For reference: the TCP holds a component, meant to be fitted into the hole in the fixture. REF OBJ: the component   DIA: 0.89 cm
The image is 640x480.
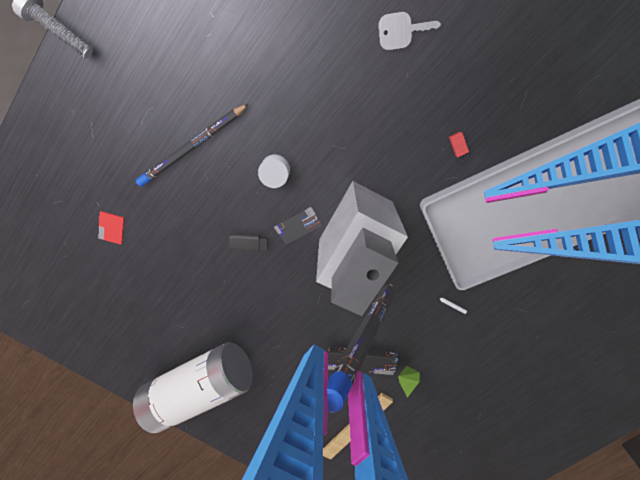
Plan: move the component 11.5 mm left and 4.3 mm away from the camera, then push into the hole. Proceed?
No. Swing the component's tail end 13.4 deg right and 17.9 deg away from the camera, pivoting on its leading end. Then make that move, and guide it straight in.
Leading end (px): [391, 284]
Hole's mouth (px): [372, 274]
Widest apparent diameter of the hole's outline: 13 px
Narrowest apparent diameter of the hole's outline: 11 px
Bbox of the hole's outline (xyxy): [366, 269, 379, 280]
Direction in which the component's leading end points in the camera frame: [0.31, -0.18, 0.93]
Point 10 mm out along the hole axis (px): [374, 281]
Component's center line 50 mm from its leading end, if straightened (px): [404, 331]
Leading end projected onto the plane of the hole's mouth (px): [387, 266]
